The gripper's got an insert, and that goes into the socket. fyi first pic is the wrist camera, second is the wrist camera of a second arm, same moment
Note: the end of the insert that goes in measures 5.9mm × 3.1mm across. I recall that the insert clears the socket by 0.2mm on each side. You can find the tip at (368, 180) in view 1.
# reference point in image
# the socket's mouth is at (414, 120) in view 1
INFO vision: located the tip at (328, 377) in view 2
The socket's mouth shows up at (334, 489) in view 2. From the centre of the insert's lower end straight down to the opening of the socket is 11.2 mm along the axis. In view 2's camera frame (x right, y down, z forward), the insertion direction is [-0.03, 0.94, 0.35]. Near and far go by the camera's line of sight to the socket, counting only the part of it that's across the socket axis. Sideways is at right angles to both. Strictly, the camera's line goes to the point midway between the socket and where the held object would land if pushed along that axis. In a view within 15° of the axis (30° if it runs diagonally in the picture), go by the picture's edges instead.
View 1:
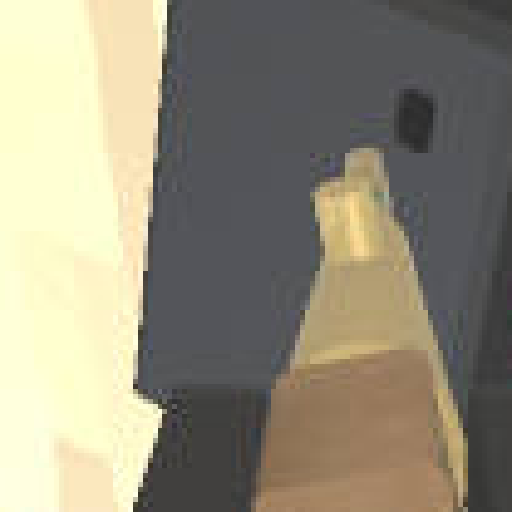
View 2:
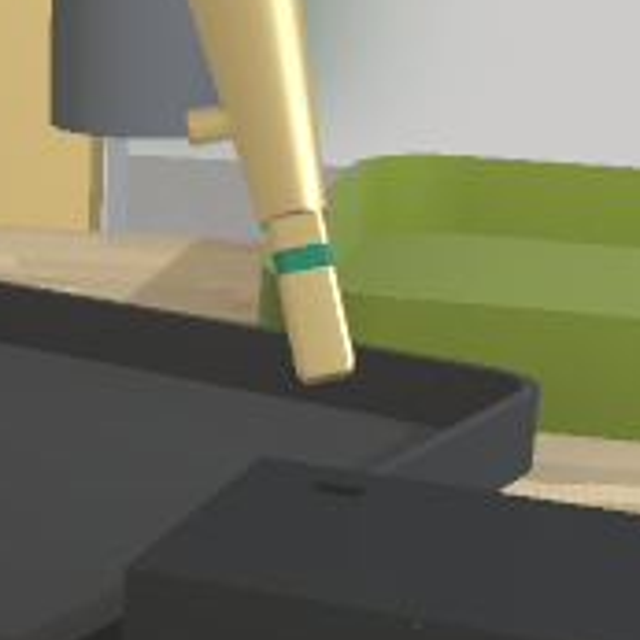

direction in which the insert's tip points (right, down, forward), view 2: [0.18, 0.97, -0.19]
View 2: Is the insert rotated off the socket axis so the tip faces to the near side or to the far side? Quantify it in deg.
30 degrees to the near side
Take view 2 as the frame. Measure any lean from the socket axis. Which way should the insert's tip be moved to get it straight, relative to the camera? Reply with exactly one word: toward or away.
away
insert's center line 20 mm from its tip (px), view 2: (288, 192)
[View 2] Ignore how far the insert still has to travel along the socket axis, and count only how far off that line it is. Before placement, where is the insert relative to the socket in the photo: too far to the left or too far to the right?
It's too far to the left.
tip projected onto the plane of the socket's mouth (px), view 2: (320, 483)
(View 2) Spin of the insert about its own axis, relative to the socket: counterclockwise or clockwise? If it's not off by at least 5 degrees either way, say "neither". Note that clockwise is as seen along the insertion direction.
counterclockwise
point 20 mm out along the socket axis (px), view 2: (349, 295)
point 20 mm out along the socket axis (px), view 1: (300, 257)
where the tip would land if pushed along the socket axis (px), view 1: (428, 108)
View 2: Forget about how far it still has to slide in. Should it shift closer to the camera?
Yes
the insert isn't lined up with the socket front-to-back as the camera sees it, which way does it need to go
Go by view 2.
forward, toward the camera
